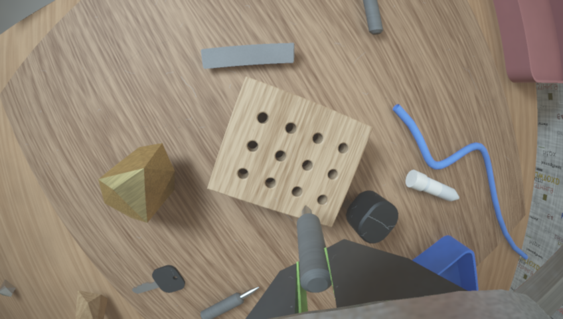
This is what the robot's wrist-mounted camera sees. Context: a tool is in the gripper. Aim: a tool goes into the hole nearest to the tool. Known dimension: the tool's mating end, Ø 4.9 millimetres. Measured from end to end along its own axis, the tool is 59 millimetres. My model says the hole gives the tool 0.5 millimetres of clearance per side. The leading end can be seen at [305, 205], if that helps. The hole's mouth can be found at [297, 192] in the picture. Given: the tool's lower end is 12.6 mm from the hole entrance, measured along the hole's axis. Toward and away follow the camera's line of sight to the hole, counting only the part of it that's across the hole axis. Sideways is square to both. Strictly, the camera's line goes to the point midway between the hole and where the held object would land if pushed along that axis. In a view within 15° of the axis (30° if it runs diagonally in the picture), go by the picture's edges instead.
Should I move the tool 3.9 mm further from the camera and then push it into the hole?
No. That move goes the wrong way. Tilt the tool's tail end 9° to the right, pivoting on its leading end. Shift the tool 3.9 mm nearer to the camera. Then guide it straight in.
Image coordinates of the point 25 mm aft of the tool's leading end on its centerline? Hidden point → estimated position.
[309, 230]
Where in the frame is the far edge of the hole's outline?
[299, 196]
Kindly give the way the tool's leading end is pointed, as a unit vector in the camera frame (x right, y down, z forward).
[0.02, -0.26, 0.97]
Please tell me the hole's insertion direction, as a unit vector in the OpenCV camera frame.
[-0.11, -0.19, 0.98]
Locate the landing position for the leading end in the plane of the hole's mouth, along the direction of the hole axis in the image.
[301, 197]
